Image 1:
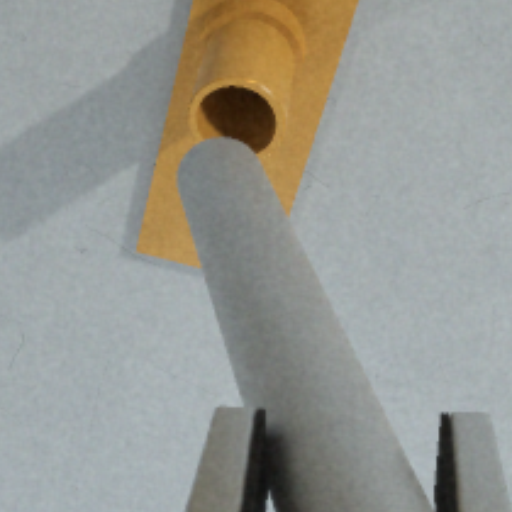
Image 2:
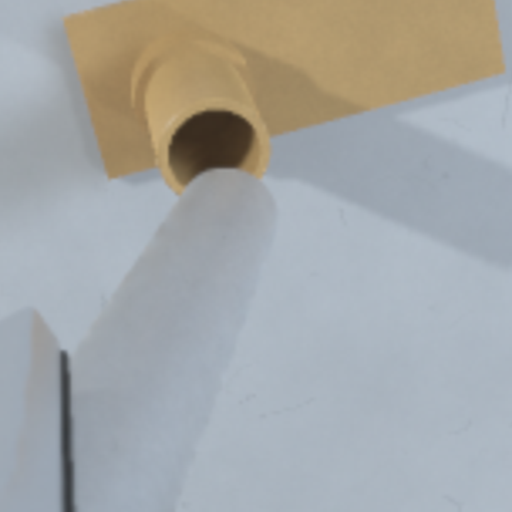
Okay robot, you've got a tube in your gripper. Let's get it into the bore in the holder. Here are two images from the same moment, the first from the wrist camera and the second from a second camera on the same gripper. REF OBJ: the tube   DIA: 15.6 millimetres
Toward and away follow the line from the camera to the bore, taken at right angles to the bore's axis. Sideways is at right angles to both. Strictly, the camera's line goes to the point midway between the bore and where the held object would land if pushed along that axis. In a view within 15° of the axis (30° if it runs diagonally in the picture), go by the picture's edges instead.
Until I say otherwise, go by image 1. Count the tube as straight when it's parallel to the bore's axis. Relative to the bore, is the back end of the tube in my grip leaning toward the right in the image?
Yes
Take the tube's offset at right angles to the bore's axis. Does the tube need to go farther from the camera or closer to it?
Farther from the camera, by 1 mm.
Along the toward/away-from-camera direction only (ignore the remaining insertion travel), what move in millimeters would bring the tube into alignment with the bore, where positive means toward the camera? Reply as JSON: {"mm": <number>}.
{"mm": -1}
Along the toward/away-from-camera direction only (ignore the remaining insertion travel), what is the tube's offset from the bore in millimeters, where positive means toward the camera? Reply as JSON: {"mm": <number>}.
{"mm": 1}
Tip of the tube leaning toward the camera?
No
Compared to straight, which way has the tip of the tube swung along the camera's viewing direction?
Away from the camera
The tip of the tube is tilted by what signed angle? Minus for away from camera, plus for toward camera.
-13°
